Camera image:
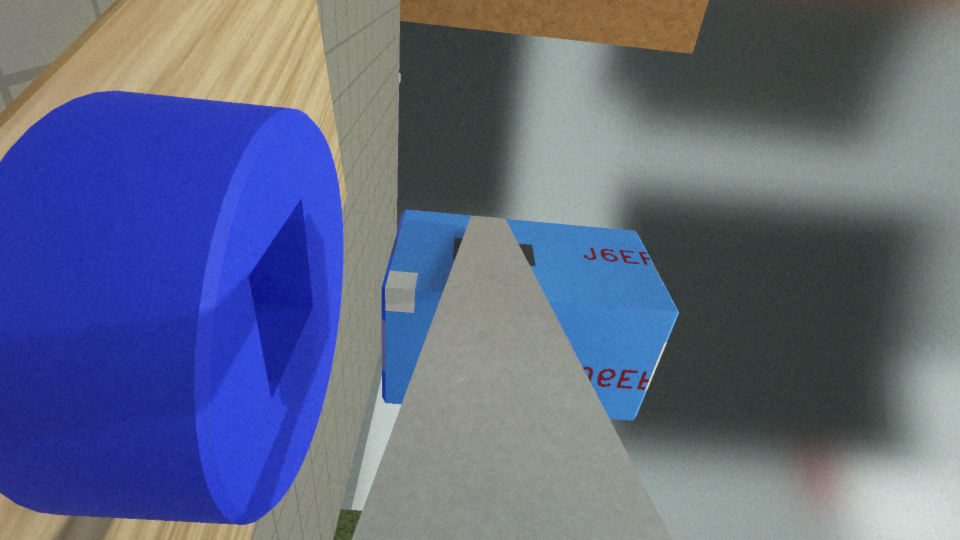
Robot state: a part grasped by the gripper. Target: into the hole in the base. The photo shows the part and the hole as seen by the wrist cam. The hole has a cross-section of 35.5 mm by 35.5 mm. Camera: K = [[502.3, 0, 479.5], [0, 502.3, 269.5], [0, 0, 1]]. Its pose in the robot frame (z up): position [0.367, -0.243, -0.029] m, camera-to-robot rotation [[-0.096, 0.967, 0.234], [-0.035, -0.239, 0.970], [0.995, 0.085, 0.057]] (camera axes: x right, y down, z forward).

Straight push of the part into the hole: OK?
Yes. It's lined up and straight, so guide it straight in.

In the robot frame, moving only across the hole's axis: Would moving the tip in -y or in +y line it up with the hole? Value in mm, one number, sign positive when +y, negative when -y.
0

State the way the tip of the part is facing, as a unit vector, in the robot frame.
[0.00, 0.00, -1.00]

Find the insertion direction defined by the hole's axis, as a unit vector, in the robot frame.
[0.00, 0.00, -1.00]

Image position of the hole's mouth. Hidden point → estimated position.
(287, 294)

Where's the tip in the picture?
(392, 302)

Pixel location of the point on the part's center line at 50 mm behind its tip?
(590, 318)

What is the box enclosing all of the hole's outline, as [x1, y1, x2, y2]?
[248, 197, 313, 399]

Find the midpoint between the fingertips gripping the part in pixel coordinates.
(480, 289)

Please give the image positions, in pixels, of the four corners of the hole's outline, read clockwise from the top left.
(301, 197), (313, 306), (271, 399), (248, 276)

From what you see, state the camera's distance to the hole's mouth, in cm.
13.2 cm

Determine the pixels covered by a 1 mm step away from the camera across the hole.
1.3

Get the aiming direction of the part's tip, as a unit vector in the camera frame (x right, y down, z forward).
[-0.99, -0.09, -0.06]

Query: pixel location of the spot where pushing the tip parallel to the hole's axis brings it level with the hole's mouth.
(287, 293)
